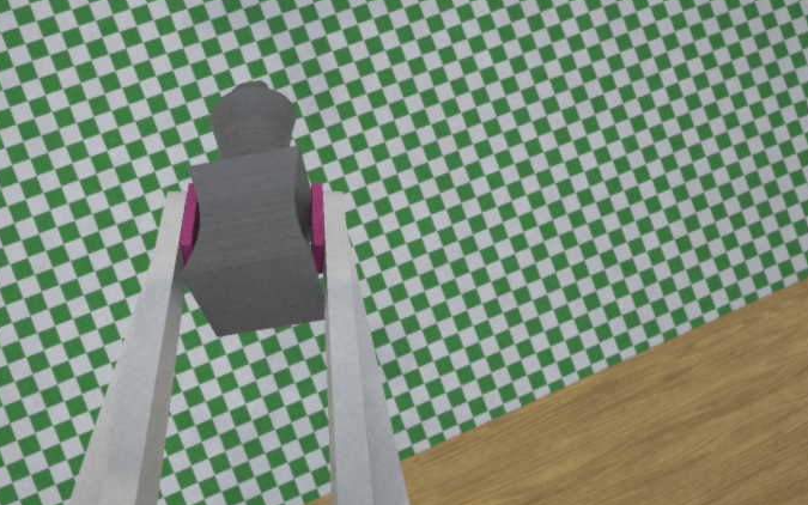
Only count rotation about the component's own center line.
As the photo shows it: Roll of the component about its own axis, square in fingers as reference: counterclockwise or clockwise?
counterclockwise
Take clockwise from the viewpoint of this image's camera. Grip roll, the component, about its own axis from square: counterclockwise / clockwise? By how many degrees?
11 degrees counterclockwise
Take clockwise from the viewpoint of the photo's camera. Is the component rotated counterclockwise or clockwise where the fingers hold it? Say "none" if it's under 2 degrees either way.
counterclockwise
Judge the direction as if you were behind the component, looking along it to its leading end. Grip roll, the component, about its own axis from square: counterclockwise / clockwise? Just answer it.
counterclockwise
